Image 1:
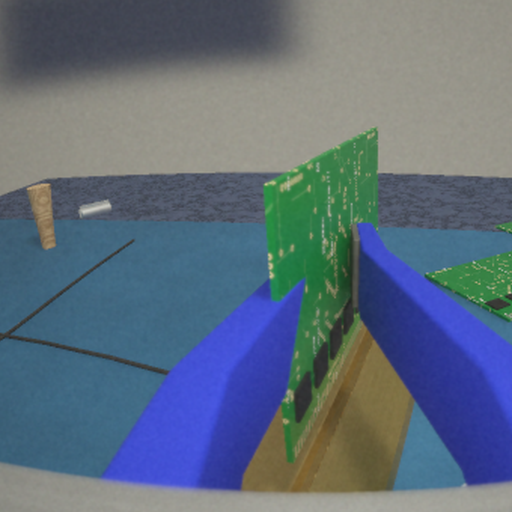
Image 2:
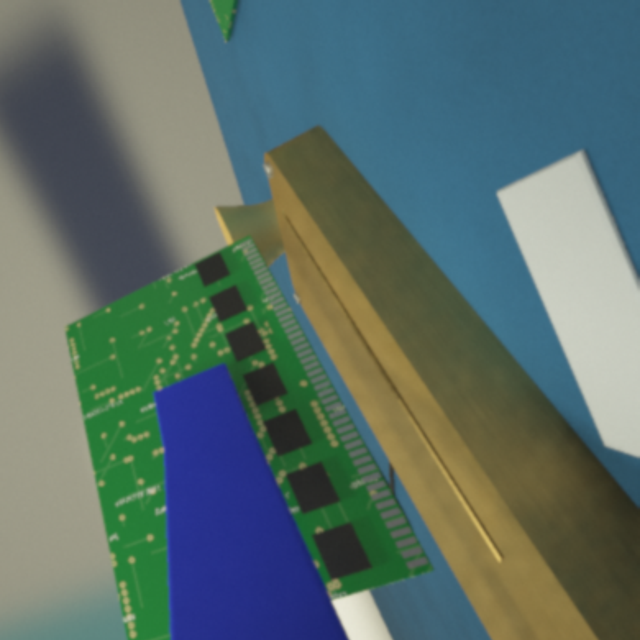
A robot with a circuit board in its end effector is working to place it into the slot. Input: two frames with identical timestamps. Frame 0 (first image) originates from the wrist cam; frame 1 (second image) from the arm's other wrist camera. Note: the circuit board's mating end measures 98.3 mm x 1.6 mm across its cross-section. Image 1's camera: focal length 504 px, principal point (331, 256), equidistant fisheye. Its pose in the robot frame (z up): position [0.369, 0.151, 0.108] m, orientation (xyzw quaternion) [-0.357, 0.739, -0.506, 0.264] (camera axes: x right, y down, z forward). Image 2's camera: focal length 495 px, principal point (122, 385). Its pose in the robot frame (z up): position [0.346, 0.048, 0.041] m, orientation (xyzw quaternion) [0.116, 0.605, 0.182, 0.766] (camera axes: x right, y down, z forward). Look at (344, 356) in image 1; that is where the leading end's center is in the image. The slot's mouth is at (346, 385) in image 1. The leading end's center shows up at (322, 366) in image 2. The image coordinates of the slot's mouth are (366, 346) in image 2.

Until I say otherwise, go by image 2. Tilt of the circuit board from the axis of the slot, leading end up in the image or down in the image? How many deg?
0 degrees
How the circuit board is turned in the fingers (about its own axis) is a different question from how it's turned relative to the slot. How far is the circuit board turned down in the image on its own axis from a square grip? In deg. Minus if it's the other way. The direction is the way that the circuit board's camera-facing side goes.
17
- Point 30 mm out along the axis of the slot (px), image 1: (345, 301)
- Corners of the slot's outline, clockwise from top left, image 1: (372, 315), (382, 316), (303, 499), (287, 495)
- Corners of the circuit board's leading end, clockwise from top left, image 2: (253, 240), (427, 556), (426, 557), (254, 243)
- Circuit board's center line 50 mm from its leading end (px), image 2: (139, 441)
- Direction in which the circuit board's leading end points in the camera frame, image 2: [0.89, -0.40, -0.24]
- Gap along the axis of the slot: 11 mm
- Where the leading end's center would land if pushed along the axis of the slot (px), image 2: (366, 347)
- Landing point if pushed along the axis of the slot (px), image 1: (344, 385)
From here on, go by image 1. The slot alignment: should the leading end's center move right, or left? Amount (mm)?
Right, 1 mm
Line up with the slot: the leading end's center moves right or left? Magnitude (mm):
Right, 1 mm
